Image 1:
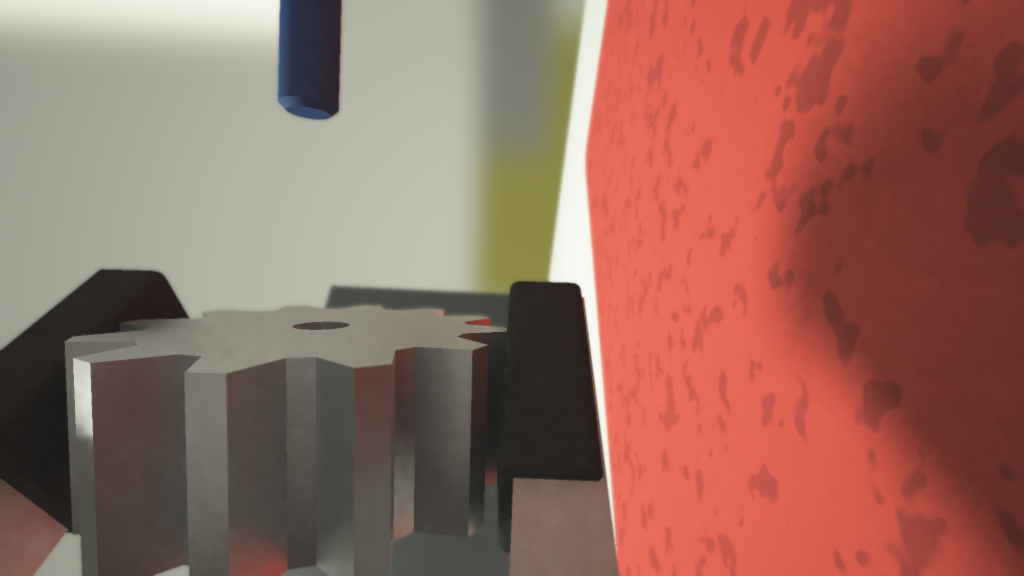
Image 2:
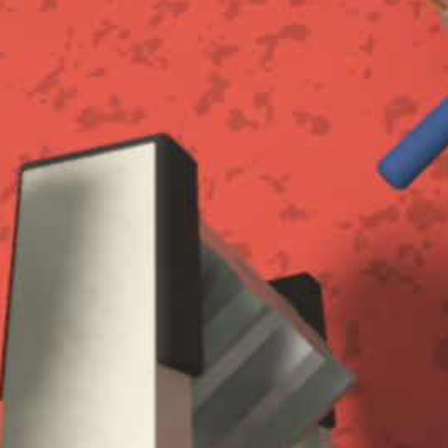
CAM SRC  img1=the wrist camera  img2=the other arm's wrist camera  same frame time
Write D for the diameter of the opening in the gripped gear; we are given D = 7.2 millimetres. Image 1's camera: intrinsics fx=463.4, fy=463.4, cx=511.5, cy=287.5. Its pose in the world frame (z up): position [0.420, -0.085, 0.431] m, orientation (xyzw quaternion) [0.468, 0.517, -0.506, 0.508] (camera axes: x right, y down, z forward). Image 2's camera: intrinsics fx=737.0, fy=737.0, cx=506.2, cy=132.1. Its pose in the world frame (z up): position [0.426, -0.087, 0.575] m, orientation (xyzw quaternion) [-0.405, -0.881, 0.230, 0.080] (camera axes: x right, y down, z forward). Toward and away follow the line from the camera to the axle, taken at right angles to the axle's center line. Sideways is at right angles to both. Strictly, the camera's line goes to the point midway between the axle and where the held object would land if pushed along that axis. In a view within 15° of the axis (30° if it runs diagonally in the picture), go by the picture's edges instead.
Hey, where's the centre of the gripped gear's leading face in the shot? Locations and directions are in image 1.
(321, 325)
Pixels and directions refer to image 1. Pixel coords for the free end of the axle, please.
(309, 113)
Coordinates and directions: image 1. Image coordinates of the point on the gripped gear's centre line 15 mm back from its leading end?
(321, 432)
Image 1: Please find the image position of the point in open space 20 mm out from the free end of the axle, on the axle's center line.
(305, 277)
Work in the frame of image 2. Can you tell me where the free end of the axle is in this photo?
(387, 180)
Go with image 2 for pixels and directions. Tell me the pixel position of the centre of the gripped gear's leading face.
(248, 272)
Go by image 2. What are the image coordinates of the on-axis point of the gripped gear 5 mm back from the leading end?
(225, 295)
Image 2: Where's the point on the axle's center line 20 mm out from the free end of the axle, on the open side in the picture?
(301, 264)
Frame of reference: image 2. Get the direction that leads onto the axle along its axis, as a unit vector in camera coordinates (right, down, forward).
[0.66, -0.68, 0.33]
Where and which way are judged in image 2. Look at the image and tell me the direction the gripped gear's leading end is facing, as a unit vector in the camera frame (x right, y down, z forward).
[0.67, -0.67, 0.31]
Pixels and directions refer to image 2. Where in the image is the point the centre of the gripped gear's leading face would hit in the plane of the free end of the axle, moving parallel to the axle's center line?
(365, 161)
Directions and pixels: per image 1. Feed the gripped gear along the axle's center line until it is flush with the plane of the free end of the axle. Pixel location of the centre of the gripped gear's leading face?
(326, 126)
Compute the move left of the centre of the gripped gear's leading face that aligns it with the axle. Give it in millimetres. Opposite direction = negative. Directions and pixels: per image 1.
2.1
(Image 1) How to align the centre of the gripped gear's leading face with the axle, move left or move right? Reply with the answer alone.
left
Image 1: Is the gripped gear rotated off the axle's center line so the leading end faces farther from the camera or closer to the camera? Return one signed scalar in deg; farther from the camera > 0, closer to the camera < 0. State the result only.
-1
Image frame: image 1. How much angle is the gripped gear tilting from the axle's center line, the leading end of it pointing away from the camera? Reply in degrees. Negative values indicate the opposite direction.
-1
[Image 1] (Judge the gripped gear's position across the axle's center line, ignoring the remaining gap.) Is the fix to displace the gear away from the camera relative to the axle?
No
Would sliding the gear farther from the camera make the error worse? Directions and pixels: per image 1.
Yes
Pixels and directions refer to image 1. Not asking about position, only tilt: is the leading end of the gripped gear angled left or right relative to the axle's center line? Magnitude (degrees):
1° left
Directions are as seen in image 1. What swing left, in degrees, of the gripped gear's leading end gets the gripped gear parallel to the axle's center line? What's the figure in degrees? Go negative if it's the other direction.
-1
